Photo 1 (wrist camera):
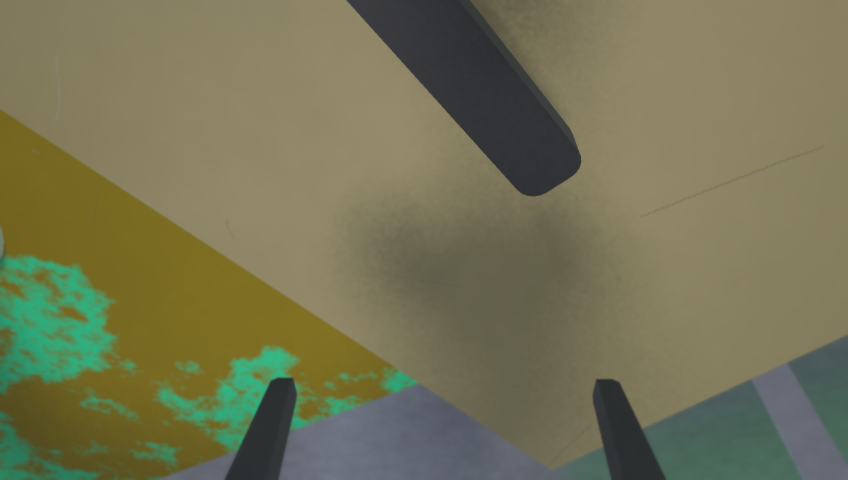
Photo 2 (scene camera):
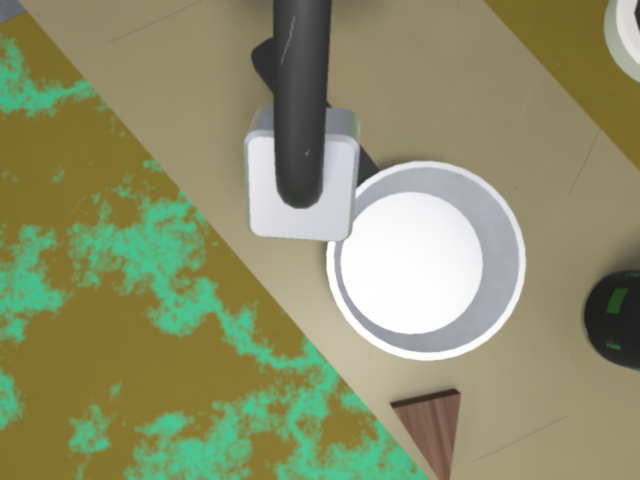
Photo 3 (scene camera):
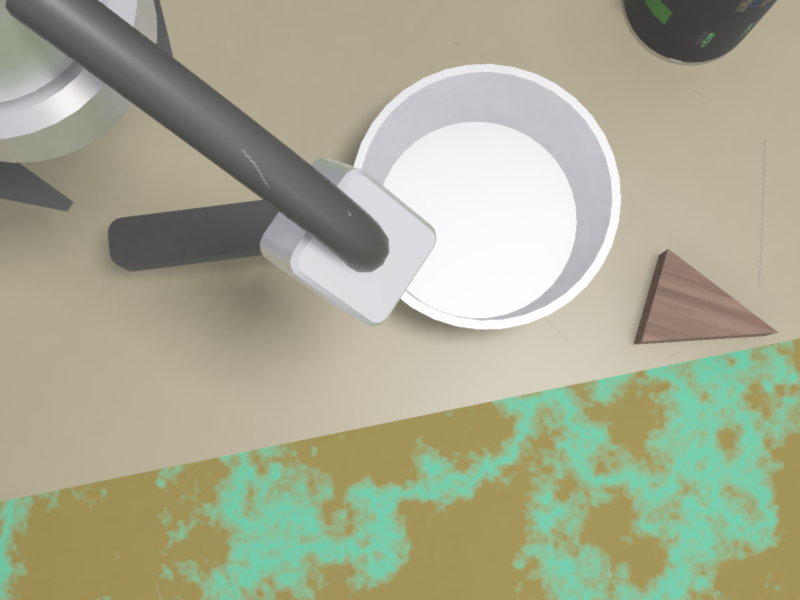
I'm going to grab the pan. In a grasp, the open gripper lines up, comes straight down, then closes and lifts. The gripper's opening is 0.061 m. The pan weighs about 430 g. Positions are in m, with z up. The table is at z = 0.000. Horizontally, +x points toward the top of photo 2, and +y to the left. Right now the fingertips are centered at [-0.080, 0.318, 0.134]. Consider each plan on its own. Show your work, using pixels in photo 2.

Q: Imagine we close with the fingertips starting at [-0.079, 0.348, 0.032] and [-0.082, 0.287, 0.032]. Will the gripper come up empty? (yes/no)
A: Open fingertips: [272, 62] and [366, 66]
Their height above the table: 0.032 m
Way in: a finger hits the pan at [264, 53].
Answer: yes

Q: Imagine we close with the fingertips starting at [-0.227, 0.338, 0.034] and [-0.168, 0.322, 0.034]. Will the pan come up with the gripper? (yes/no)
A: Open fingertips: [287, 290] and [312, 197]
Their height above the table: 0.034 m
Way in: clear.
Between the pads: nothing. They close 0.014 m to the side of it.
Answer: no
